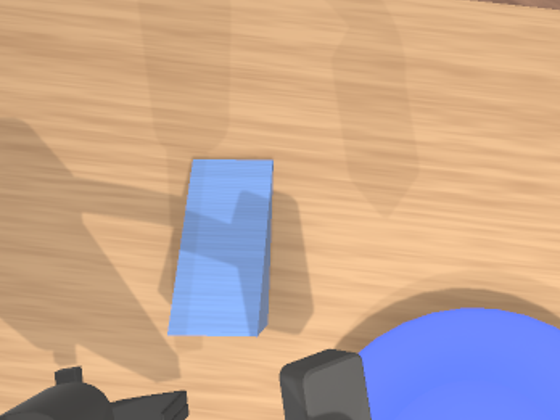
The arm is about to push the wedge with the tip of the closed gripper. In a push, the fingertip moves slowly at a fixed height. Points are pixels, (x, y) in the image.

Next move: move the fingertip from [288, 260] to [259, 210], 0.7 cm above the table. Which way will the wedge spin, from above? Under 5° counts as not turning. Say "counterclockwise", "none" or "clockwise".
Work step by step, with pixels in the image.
In the image, it goes mostly up.
The center of mass is at [225, 265].
The push's line passes right of the center of mass.
Pushing up, right of the center of mass, turns it counterclockwise.
Answer: counterclockwise
